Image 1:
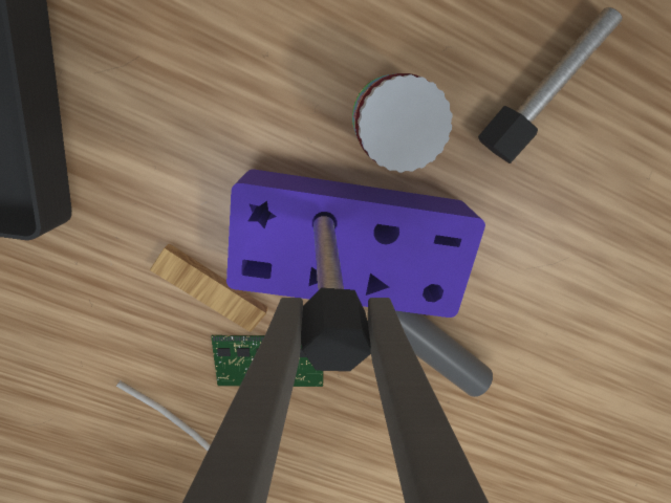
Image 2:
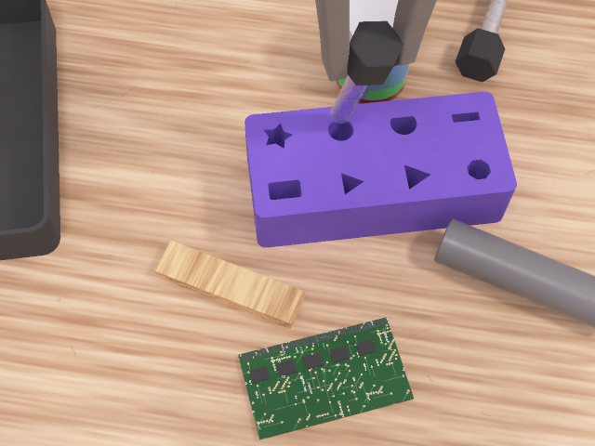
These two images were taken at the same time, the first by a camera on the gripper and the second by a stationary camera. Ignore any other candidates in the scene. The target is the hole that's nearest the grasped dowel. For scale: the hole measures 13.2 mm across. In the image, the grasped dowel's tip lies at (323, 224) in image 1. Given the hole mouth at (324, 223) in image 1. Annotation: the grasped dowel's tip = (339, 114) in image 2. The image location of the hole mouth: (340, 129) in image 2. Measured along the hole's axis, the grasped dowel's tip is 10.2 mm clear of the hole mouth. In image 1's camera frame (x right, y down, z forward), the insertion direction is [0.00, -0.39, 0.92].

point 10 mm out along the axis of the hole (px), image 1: (323, 229)
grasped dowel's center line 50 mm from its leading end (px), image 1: (331, 289)
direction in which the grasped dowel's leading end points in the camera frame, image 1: [-0.08, -0.58, 0.81]
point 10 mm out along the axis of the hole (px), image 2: (341, 119)
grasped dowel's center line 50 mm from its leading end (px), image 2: (360, 74)
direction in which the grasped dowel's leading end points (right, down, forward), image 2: [-0.15, 0.27, 0.95]
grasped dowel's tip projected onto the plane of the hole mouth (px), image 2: (338, 125)
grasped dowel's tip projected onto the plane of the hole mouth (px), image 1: (324, 218)
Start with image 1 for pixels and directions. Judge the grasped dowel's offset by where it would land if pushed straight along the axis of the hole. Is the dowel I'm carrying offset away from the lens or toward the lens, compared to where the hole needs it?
It's offset toward the lens.
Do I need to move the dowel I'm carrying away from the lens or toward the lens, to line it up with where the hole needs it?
I need to move it away from the lens.
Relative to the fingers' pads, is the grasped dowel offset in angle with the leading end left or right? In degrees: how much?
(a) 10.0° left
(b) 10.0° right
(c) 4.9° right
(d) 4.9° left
d
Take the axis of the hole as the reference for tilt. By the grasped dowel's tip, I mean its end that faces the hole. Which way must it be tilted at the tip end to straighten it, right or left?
right
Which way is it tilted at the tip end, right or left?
left
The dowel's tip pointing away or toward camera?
toward
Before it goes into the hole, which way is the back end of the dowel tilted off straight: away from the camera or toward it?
The back end is tilted 12.4° away from the camera.
